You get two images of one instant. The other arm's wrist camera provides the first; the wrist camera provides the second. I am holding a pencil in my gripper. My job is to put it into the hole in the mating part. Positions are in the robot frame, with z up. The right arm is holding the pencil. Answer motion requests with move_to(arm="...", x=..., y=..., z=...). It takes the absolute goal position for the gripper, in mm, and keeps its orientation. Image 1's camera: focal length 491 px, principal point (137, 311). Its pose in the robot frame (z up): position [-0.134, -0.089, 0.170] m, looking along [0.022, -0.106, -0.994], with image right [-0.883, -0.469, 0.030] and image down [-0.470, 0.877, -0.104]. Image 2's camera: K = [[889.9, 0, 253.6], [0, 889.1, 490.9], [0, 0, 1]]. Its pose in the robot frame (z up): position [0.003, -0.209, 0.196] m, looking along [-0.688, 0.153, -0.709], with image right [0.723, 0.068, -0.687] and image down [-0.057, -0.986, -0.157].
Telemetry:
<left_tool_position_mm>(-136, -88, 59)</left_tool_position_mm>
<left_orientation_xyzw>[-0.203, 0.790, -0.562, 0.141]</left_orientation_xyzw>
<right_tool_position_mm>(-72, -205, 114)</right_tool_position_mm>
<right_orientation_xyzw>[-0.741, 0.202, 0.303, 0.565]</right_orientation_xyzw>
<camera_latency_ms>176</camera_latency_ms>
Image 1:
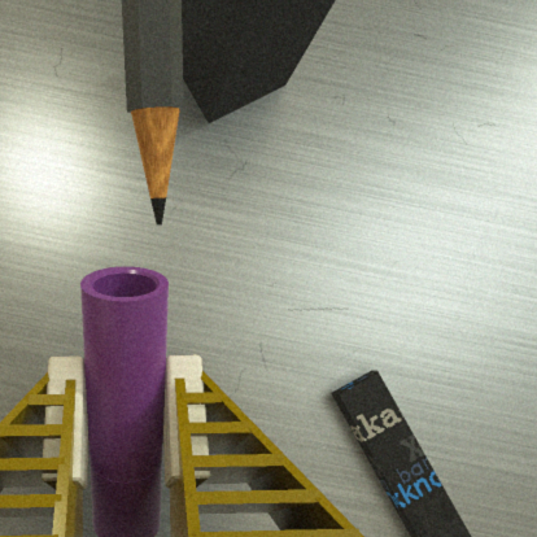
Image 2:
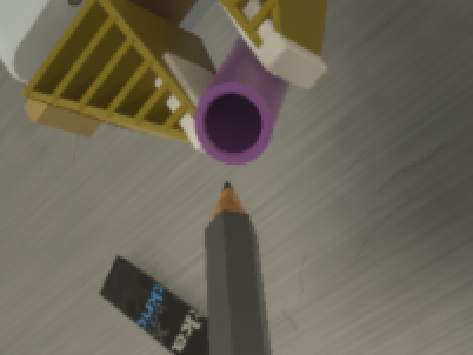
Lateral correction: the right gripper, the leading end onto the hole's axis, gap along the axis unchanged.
move_to(arm="right", x=-68, y=-199, z=119)

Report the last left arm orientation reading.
[-0.203, 0.790, -0.562, 0.141]
